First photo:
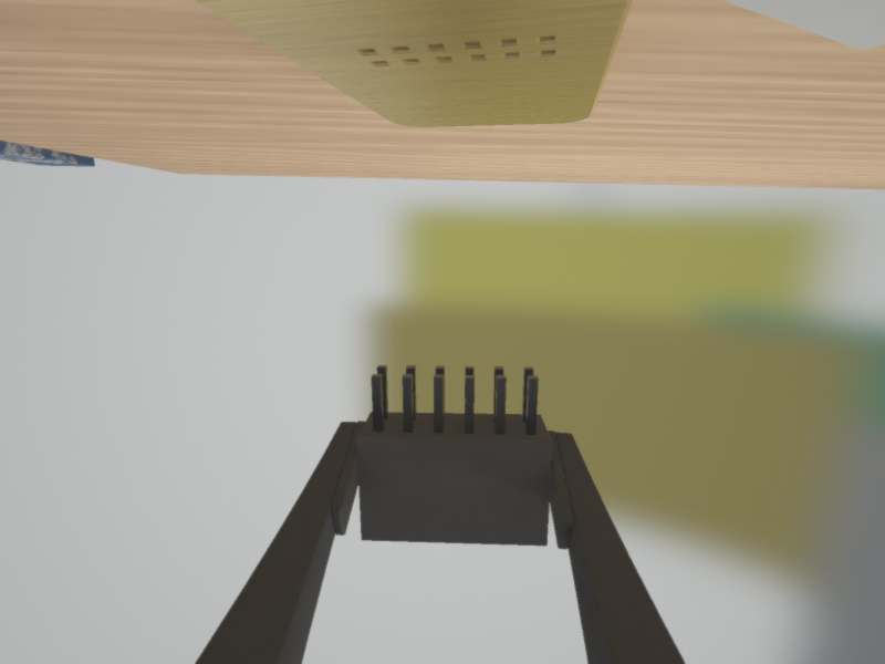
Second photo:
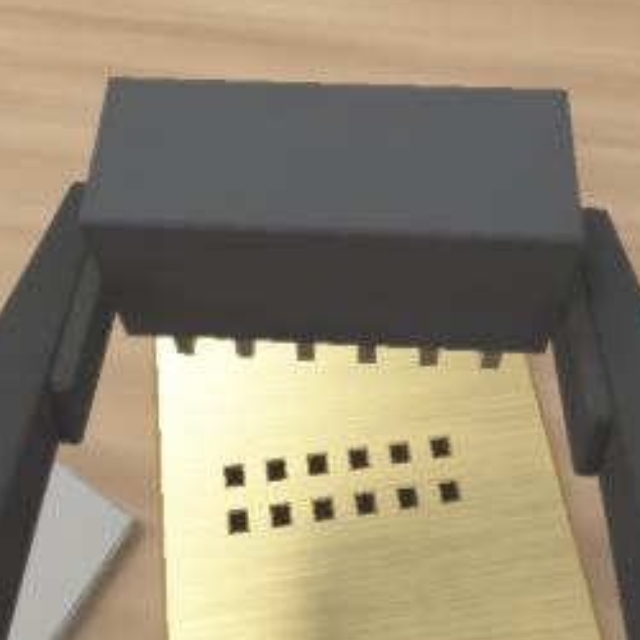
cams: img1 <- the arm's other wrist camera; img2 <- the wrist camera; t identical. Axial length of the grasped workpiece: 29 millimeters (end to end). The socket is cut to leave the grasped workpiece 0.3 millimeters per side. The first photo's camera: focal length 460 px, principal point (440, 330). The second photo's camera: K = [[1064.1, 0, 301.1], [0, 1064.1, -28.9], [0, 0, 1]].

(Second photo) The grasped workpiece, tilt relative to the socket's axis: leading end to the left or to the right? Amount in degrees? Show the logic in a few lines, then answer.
Leading end at (337, 323)
20 mm back along its center line: (333, 215)
If it were straight, that would be at (340, 211)
The difference has a component of 6.7 px to the left
At about 14.0 px/mm, that's 6.7 / 14.0 = 0.5 mm
Its rear end leans asin(0.5 / 20) = 1° that way, so its leading end points to the right
Answer: 1° right

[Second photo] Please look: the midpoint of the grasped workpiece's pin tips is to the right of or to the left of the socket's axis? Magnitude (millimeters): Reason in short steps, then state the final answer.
Leading end at (337, 323), socket at (341, 483)
Gap along the axis ≈ 48.1 mm
Pushed straight in, it lands at (333, 484)
Its miss has a component of 7.4 px to the left
Scale that way ≈ 8.34 px/mm
Offset = 7.4 / 8.34 = 0.9 mm
Answer: 0.9 mm left

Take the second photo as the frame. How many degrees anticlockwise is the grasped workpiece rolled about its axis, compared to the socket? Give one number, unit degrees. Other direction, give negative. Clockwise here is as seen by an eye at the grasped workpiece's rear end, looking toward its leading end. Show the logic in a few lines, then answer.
Across its leading end, its midline runs from (182, 316) to (496, 330)
Matched to the socket, that would run from (181, 345) to (491, 301)
So it's rolled about 11° clockwise
Answer: -11
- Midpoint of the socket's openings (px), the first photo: (457, 52)
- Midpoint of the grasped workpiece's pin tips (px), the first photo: (454, 371)
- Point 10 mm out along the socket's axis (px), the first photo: (455, 127)
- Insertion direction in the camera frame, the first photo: [0.02, -0.97, -0.23]
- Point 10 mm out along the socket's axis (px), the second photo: (342, 457)
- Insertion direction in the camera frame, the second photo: [0.02, 0.65, 0.76]
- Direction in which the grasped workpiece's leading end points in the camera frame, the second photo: [0.04, 0.64, 0.77]
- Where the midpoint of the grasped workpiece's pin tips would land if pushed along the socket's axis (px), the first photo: (463, 52)
